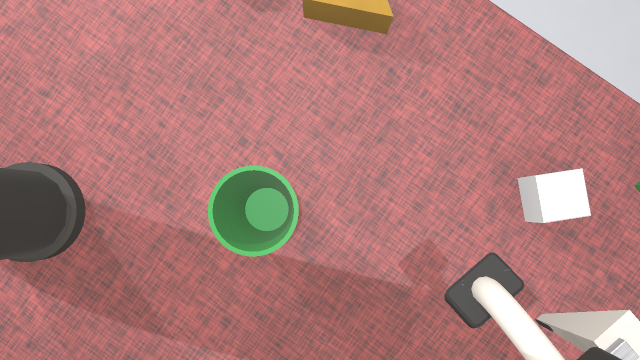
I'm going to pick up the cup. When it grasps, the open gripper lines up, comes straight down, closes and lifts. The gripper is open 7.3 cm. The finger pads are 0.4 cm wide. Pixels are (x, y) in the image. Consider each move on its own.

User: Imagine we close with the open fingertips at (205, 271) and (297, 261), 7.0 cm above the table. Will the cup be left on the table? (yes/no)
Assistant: yes

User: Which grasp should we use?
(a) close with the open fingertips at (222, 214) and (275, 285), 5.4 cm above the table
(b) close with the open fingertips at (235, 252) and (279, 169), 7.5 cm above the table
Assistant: (b)

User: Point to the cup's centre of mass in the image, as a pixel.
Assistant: (261, 209)

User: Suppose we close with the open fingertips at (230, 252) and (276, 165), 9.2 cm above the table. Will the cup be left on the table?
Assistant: No

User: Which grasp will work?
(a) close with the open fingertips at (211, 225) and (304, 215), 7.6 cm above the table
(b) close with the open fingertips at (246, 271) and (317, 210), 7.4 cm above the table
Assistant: (a)
